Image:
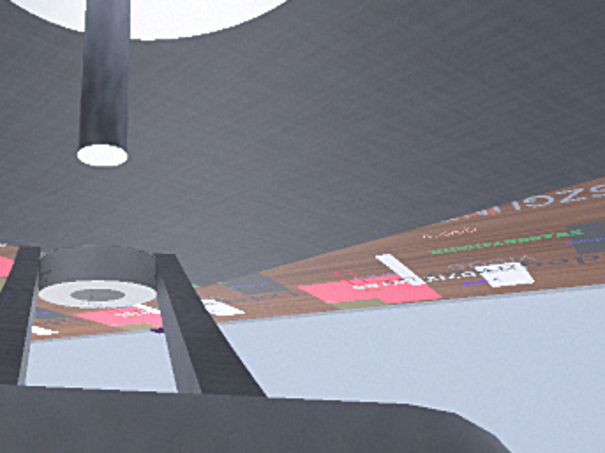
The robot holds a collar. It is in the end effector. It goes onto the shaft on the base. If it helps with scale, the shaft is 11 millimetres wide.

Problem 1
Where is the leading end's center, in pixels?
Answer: (97, 261)

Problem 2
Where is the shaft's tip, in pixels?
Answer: (102, 155)

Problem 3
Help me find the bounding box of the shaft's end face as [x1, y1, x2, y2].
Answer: [77, 145, 126, 165]

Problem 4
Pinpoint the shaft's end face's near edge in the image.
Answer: (102, 145)

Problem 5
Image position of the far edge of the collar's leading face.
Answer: (97, 276)

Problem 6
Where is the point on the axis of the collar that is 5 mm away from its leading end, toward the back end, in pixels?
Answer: (97, 284)

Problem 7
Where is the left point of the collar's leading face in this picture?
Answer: (39, 261)

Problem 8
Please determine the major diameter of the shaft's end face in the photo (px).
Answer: 49

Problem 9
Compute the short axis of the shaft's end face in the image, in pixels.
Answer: 21

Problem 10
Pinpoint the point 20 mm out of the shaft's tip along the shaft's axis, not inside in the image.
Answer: (98, 240)

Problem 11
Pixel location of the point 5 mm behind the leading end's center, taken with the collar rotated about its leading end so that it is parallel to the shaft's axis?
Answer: (96, 284)

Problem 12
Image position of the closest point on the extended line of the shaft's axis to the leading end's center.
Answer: (97, 266)

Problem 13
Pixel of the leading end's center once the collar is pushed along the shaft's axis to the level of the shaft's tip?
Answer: (102, 149)

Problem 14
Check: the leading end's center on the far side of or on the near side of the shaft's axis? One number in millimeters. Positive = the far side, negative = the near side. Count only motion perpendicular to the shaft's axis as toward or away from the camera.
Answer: -3.6

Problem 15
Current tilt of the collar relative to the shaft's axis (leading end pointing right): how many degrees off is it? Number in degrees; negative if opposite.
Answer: -2

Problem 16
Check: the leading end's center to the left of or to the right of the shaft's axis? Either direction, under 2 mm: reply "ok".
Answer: ok

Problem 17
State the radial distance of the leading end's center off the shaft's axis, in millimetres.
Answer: 3.6
